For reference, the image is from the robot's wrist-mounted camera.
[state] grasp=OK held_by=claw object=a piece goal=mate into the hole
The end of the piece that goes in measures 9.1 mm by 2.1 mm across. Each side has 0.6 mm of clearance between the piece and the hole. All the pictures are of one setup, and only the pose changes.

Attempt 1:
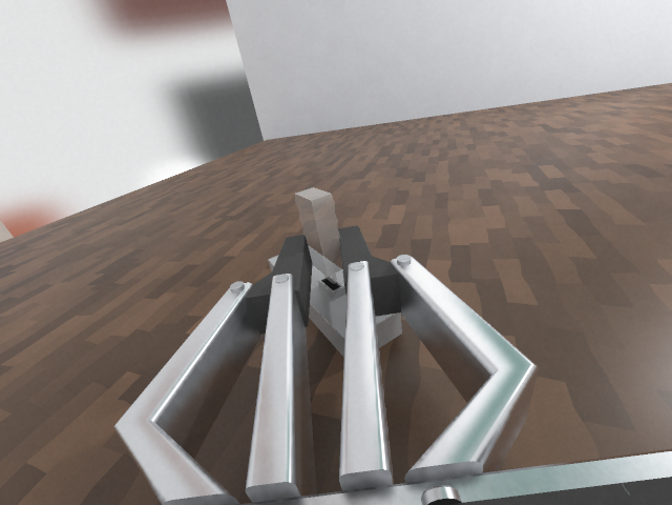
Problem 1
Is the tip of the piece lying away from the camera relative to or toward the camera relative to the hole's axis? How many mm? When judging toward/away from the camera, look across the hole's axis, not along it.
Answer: 0 mm
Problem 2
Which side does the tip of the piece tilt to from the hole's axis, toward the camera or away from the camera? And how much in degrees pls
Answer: 0.0°
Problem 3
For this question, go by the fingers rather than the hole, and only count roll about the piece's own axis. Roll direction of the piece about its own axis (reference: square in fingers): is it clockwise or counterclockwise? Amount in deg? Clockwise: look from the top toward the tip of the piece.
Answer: counterclockwise, 29.6°
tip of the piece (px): [330, 279]
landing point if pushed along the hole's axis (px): [331, 283]
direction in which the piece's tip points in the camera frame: [0.16, 0.86, 0.48]

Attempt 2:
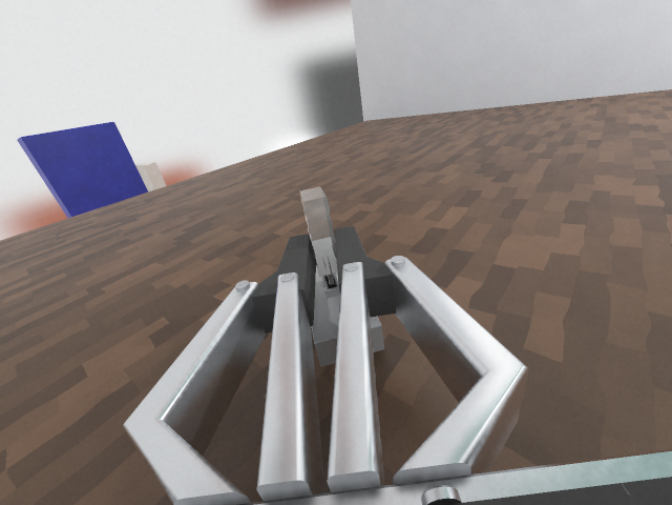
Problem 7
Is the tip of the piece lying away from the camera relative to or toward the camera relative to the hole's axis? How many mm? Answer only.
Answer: 0 mm
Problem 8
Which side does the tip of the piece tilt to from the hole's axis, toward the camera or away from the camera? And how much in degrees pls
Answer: 0.0°
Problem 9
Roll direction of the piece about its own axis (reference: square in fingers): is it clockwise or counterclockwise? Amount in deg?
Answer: counterclockwise, 8.9°
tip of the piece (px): [330, 279]
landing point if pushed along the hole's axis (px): [330, 281]
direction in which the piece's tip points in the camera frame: [0.16, 0.86, 0.48]

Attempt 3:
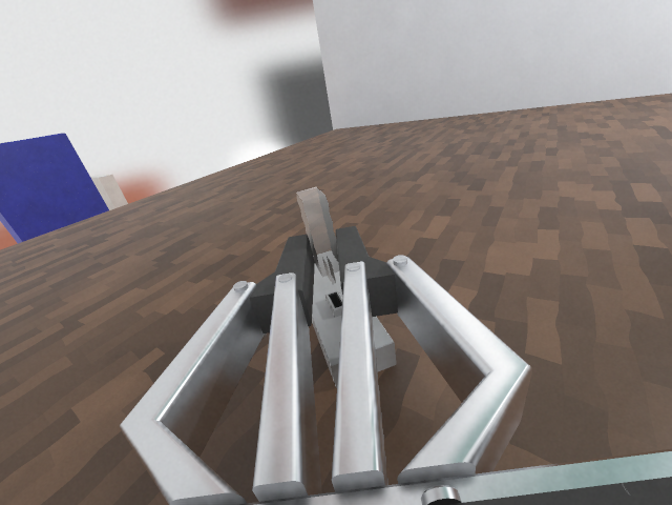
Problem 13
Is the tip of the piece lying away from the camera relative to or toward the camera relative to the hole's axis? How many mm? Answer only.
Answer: away, 3 mm
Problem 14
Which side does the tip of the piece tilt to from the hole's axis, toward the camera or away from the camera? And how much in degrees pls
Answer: toward, 1.0°
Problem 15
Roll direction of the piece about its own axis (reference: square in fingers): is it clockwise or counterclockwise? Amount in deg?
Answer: counterclockwise, 15.0°
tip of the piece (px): [331, 279]
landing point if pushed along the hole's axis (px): [335, 296]
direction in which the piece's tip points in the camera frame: [0.20, 0.86, 0.46]

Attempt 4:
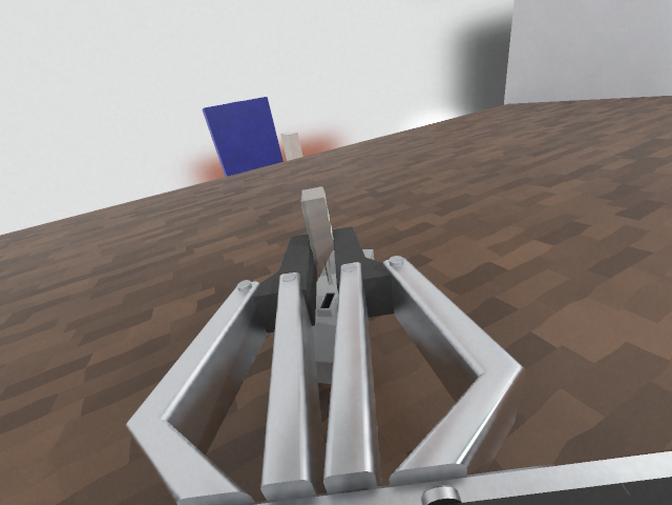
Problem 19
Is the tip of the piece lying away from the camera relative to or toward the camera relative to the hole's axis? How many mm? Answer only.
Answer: away, 2 mm
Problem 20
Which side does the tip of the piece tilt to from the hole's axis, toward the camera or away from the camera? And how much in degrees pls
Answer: 0.0°
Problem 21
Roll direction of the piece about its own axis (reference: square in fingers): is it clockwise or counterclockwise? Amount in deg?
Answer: counterclockwise, 1.9°
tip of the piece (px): [330, 279]
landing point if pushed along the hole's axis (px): [334, 296]
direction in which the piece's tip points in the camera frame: [0.16, 0.86, 0.48]

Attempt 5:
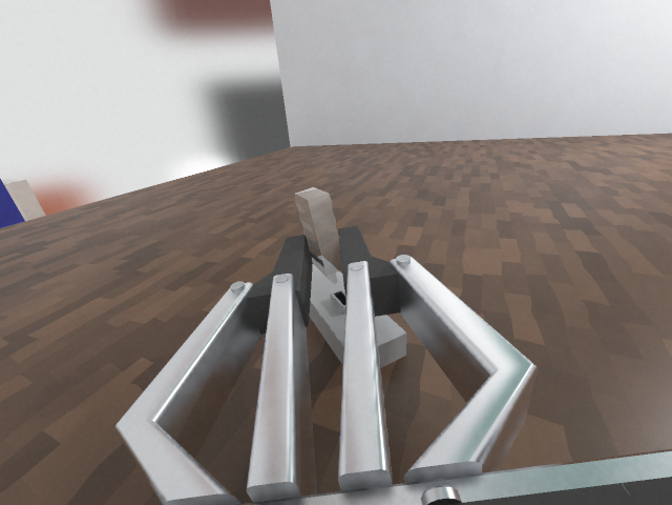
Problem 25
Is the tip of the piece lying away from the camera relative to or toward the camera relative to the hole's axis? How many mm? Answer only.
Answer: toward, 1 mm
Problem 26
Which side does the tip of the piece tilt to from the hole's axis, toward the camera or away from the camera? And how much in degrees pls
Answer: away, 1.1°
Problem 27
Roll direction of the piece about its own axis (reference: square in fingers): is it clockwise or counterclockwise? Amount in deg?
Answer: counterclockwise, 25.7°
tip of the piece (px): [331, 279]
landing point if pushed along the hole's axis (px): [333, 300]
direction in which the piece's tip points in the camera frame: [0.19, 0.87, 0.46]

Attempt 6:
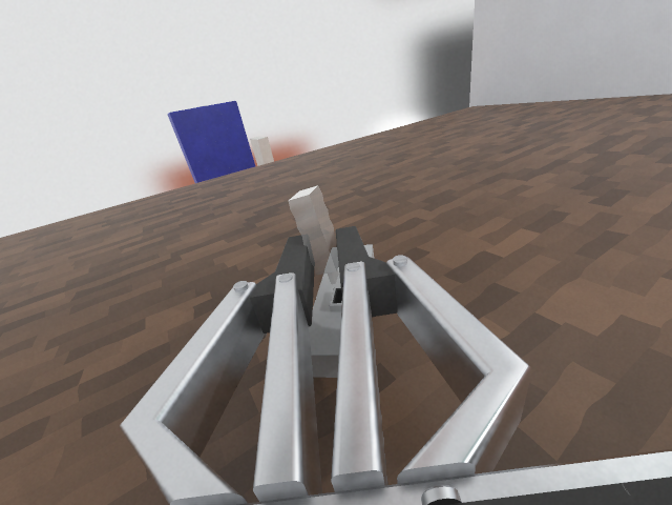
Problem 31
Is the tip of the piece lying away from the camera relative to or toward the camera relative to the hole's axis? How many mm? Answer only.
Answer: 0 mm
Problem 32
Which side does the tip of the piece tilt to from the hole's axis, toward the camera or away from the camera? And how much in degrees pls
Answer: toward, 7.0°
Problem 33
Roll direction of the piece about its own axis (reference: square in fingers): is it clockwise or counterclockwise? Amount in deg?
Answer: clockwise, 12.4°
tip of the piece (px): [335, 279]
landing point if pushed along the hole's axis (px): [338, 295]
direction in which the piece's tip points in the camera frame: [0.31, 0.88, 0.37]

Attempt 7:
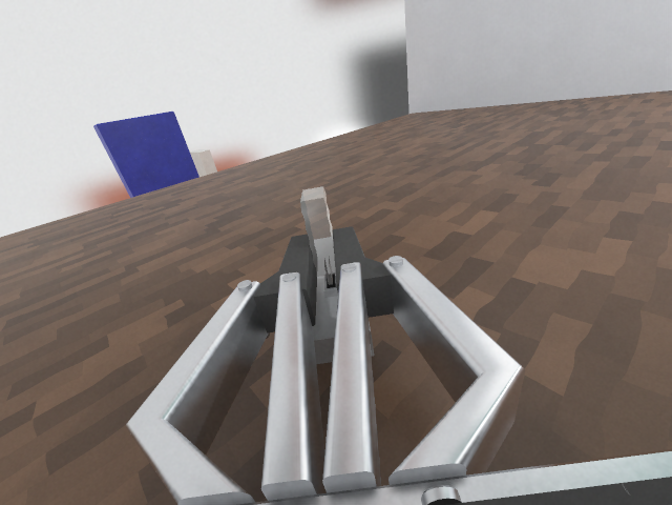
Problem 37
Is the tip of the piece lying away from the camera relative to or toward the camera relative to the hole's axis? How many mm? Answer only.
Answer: 0 mm
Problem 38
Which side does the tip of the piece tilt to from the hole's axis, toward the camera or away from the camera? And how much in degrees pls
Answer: 0.0°
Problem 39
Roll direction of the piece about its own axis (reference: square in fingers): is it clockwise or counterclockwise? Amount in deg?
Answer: 0.0°
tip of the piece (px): [330, 279]
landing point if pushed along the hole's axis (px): [330, 280]
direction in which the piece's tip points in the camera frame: [0.16, 0.86, 0.48]

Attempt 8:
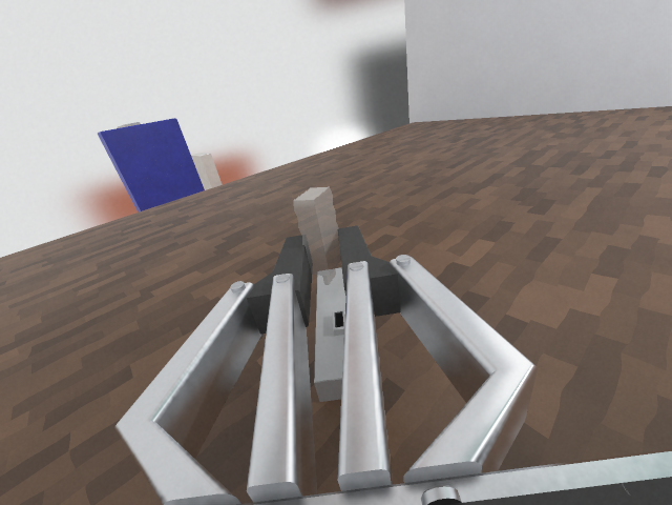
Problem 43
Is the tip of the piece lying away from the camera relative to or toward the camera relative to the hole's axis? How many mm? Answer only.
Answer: 0 mm
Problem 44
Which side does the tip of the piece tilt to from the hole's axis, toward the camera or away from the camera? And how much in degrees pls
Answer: toward, 0.2°
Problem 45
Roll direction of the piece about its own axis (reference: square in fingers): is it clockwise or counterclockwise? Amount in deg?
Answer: clockwise, 24.8°
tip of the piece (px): [330, 279]
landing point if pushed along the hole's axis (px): [339, 319]
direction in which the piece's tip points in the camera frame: [0.17, 0.87, 0.47]
